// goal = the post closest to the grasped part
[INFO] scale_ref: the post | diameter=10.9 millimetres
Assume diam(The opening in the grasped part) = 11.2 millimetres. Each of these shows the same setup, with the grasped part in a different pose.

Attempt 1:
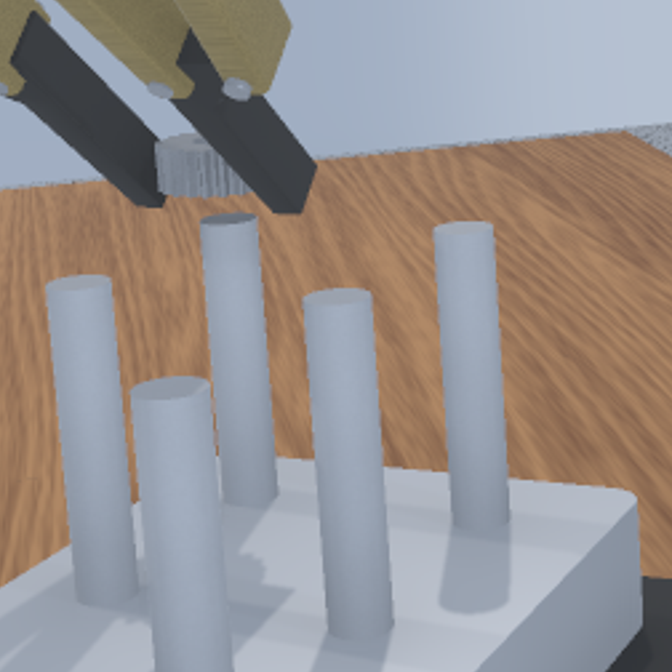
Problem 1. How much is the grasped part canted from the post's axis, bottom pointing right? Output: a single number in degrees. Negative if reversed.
0.0

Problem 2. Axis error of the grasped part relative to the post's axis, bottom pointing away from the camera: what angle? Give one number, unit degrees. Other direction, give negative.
0.0
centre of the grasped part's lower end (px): (225, 184)
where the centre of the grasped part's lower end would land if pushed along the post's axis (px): (228, 218)
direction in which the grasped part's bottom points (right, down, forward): [0.06, 0.98, 0.17]

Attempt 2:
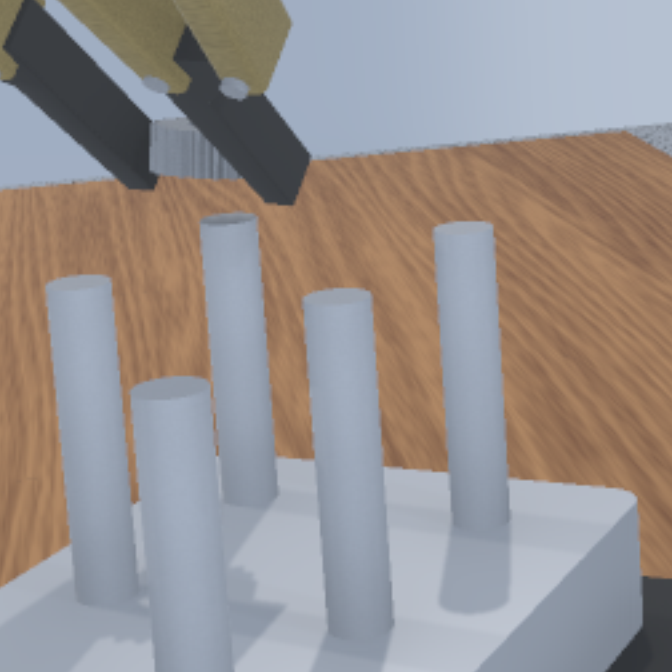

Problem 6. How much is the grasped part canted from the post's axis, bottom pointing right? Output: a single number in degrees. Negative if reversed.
-5.3

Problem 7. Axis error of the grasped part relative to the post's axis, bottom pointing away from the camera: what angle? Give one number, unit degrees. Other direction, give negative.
-2.2
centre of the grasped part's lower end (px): (217, 170)
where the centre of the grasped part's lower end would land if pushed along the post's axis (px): (221, 223)
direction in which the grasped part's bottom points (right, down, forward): [-0.03, 0.99, 0.12]

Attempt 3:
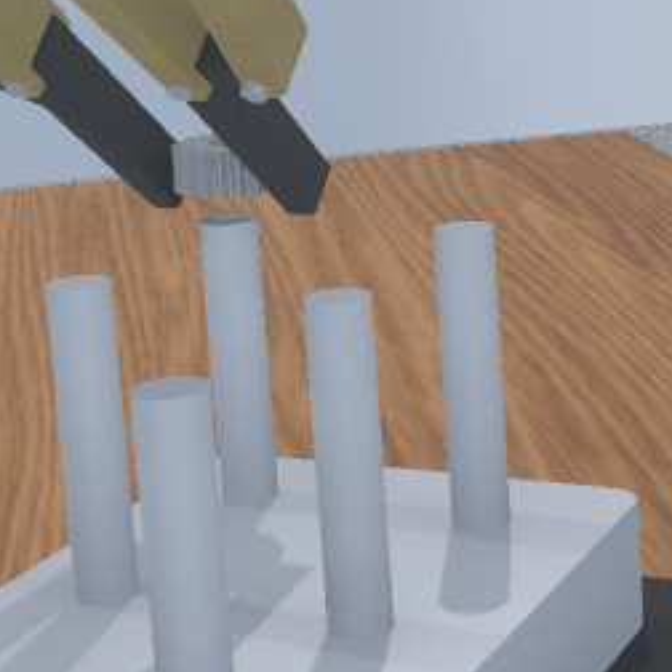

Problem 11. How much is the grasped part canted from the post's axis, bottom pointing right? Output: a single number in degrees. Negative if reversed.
0.0

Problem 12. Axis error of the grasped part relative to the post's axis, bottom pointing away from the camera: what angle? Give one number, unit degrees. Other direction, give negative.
0.0
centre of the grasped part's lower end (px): (240, 184)
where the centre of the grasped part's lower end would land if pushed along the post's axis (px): (242, 210)
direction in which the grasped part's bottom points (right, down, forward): [0.06, 0.98, 0.17]

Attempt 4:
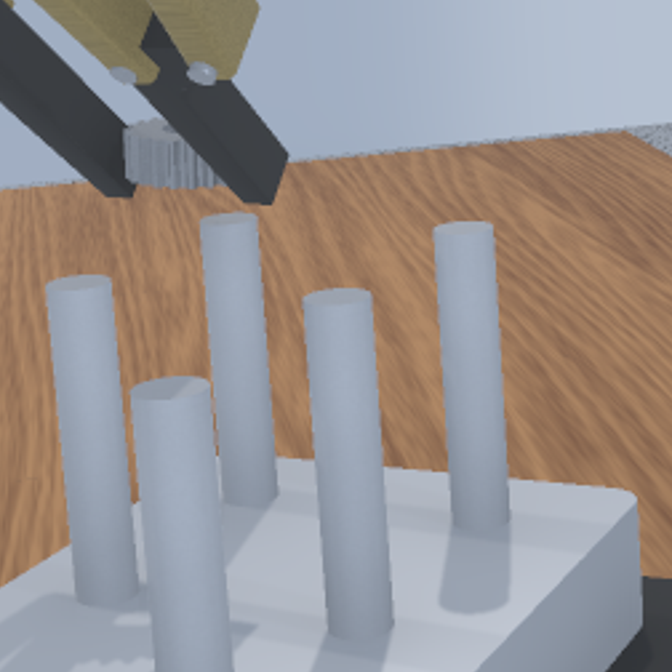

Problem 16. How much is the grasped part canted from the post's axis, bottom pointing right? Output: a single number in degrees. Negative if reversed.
-2.9

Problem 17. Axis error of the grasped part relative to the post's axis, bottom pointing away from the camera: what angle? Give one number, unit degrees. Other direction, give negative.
2.4
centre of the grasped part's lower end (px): (194, 173)
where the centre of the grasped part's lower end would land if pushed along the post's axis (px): (199, 231)
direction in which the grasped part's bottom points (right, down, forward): [0.00, 0.98, 0.20]

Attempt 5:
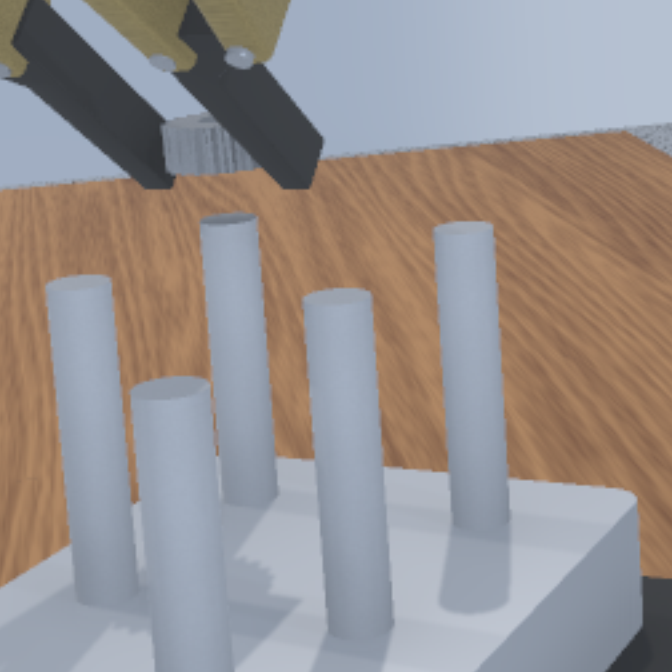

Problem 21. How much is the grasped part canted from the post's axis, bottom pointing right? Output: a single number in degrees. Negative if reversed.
2.1

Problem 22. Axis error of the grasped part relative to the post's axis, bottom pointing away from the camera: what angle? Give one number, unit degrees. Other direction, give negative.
-1.4
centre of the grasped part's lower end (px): (233, 162)
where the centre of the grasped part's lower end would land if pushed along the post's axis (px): (237, 219)
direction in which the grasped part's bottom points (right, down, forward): [0.10, 0.98, 0.15]

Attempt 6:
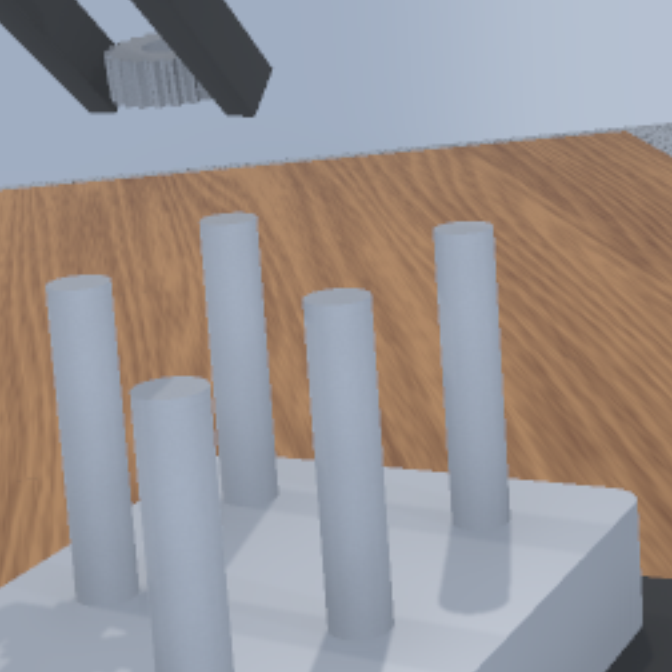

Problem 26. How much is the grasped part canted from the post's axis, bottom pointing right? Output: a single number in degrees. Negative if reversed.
4.0

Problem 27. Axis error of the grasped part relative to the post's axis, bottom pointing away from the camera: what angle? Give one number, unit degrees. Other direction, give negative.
6.3
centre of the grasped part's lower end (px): (178, 88)
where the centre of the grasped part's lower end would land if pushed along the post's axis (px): (190, 224)
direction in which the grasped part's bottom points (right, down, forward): [0.11, 0.95, 0.28]

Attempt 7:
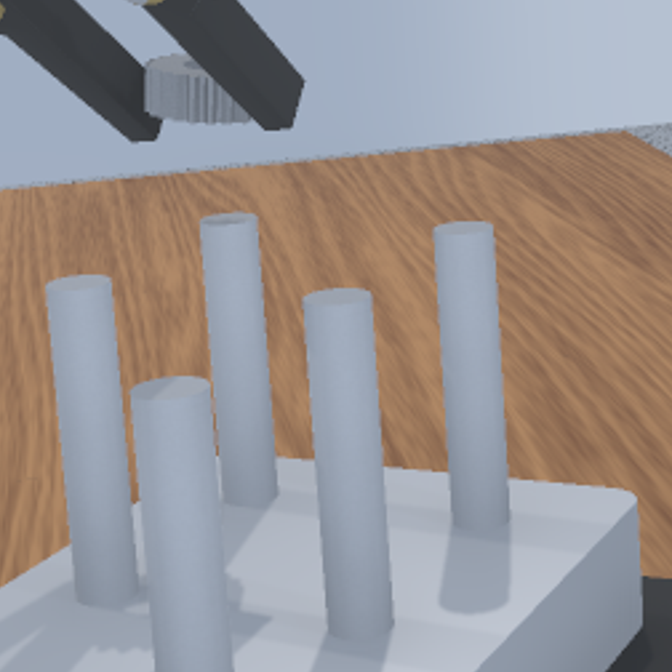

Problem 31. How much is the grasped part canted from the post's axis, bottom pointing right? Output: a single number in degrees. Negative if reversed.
-5.8

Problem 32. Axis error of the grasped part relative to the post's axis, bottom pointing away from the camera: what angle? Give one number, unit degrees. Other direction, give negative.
3.7
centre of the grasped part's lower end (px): (211, 110)
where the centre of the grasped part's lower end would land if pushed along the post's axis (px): (220, 218)
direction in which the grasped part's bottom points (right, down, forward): [-0.05, 0.98, 0.22]

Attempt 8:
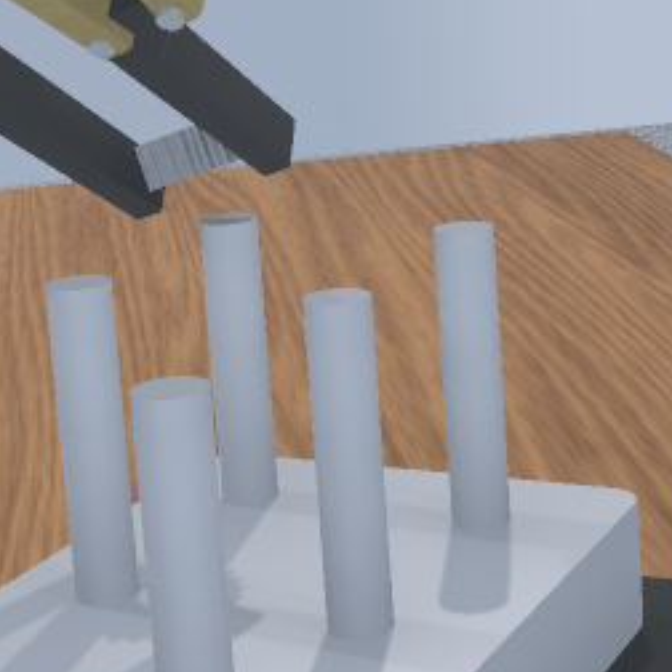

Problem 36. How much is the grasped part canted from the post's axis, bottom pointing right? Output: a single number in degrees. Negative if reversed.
15.0

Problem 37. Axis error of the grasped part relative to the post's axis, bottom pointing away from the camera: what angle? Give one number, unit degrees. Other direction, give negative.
-10.0
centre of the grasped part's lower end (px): (213, 168)
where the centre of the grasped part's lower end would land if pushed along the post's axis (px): (218, 223)
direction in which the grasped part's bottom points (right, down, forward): [0.34, 0.94, 0.03]
